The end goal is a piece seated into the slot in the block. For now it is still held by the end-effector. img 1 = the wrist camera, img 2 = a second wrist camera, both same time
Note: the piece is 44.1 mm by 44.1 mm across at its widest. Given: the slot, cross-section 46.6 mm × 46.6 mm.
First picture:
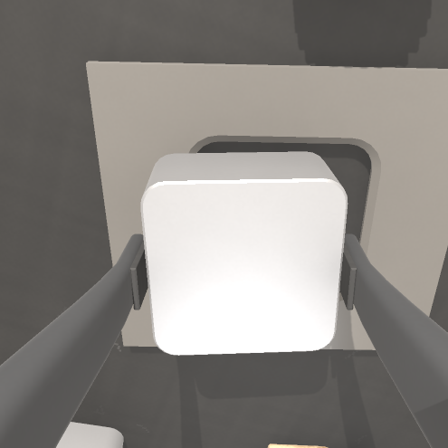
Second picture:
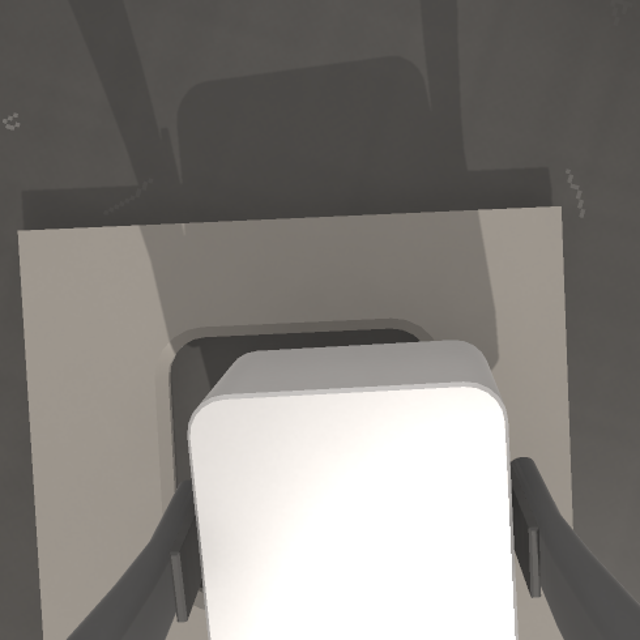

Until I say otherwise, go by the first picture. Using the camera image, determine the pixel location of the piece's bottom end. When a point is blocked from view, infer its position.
(240, 233)

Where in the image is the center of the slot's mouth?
(279, 227)

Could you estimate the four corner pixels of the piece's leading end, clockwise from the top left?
(152, 155), (326, 152), (315, 301), (165, 305)

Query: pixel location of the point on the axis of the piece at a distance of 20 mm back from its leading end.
(244, 267)

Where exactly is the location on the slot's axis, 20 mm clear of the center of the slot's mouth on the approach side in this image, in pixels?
(284, 265)

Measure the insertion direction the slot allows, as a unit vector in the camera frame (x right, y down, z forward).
[0.00, -0.52, 0.85]

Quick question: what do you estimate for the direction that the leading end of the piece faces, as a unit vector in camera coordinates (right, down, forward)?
[-0.05, -0.44, 0.89]

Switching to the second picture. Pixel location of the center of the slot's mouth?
(303, 465)

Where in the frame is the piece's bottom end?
(363, 470)

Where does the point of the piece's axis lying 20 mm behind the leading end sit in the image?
(356, 529)

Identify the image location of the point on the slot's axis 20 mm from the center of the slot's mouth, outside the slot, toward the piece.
(291, 509)

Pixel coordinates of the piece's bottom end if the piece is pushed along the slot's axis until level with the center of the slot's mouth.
(364, 462)

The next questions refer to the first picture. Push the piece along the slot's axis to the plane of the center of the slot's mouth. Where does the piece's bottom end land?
(240, 226)

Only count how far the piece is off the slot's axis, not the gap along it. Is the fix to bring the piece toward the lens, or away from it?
Away from the lens, 0.9 mm.

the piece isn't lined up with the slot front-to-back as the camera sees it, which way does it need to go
back, away from the camera

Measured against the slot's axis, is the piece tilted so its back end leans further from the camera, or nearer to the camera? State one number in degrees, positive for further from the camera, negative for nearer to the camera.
-5

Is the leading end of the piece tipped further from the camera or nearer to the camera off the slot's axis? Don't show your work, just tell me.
Further

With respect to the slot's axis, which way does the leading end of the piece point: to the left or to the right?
Left

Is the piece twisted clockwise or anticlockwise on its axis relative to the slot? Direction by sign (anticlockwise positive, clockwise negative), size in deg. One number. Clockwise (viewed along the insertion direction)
1

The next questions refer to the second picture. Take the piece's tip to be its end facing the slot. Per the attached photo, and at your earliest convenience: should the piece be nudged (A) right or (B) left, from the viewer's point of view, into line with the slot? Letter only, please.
B

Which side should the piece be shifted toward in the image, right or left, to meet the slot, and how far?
Left, 10.4 mm
